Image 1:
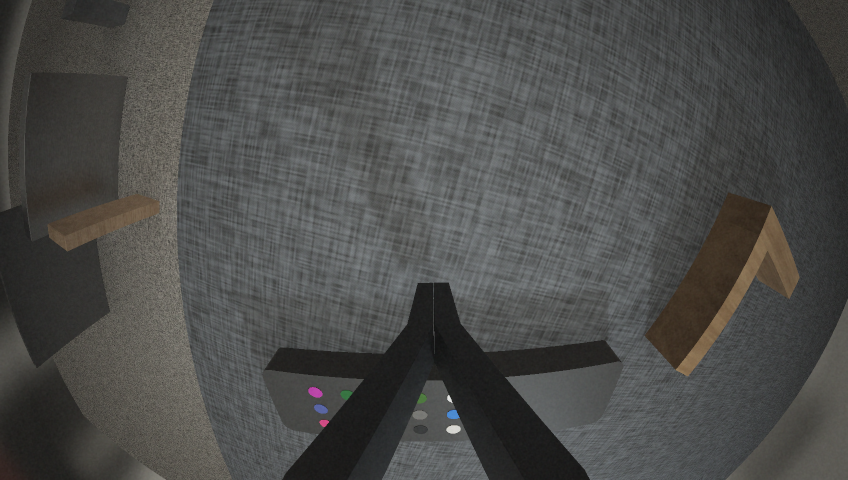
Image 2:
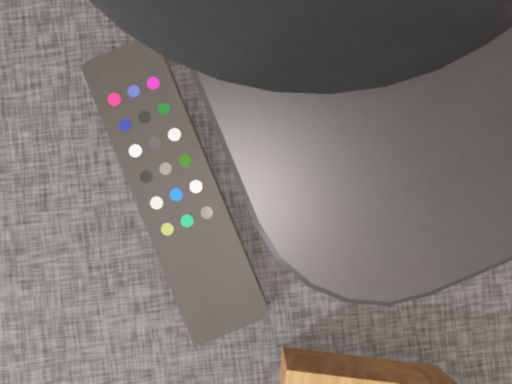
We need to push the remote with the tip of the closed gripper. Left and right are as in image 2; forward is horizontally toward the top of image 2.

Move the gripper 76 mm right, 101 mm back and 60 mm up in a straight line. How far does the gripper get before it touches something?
All the way
